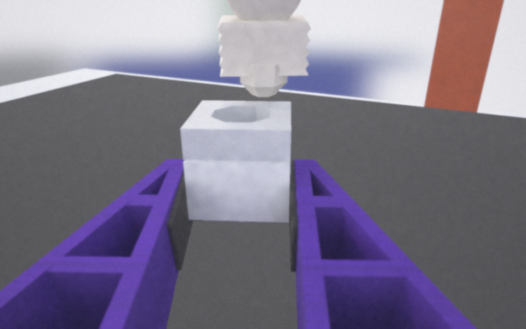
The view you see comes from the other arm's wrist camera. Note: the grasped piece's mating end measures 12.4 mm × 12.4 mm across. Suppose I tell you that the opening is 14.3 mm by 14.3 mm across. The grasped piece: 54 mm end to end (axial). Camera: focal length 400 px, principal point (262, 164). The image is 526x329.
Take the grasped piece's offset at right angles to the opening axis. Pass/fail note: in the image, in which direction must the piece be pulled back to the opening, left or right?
Left
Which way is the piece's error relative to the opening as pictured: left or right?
Right
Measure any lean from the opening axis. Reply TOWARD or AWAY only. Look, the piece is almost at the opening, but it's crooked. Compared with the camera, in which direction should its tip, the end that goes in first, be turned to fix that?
TOWARD
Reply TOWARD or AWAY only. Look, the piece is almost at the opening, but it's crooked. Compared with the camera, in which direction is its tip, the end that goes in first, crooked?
AWAY
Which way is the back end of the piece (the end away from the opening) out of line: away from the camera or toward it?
Toward it
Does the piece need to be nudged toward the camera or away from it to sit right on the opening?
Toward it
